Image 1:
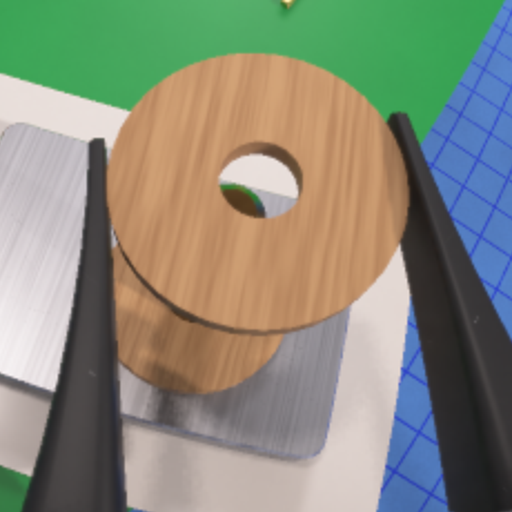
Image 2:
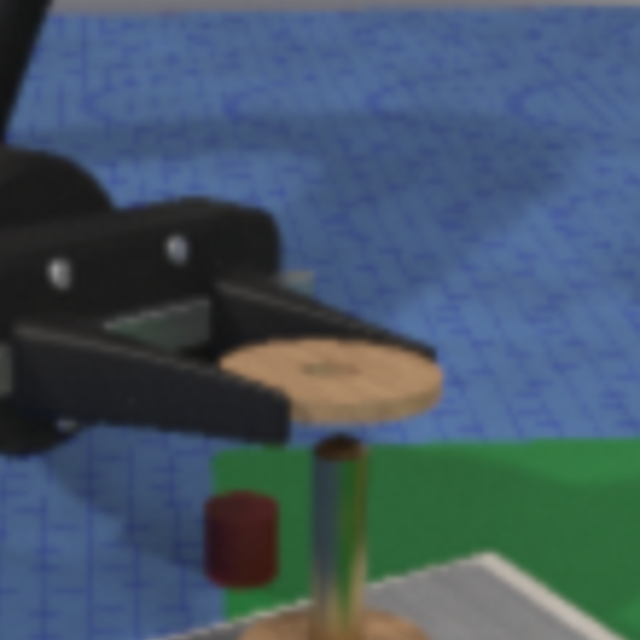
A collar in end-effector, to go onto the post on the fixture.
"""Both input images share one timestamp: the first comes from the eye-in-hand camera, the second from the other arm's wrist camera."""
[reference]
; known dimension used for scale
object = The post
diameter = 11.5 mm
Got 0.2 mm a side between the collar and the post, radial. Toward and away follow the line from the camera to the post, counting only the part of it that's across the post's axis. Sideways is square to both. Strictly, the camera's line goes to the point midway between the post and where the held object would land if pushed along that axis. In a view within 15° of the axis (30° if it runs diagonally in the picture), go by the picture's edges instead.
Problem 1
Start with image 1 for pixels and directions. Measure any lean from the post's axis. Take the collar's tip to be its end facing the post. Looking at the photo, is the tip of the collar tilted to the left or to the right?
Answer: To the right.

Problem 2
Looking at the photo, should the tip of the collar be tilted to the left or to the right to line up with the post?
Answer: To the left.

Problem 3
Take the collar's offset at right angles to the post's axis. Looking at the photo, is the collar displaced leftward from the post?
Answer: No

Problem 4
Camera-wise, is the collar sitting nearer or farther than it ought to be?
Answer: nearer

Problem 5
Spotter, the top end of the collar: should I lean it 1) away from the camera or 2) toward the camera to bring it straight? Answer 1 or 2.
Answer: 1

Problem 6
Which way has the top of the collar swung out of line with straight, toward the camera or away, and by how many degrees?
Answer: Toward the camera, 4°

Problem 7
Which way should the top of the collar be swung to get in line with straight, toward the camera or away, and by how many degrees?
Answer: Away from the camera, 4°
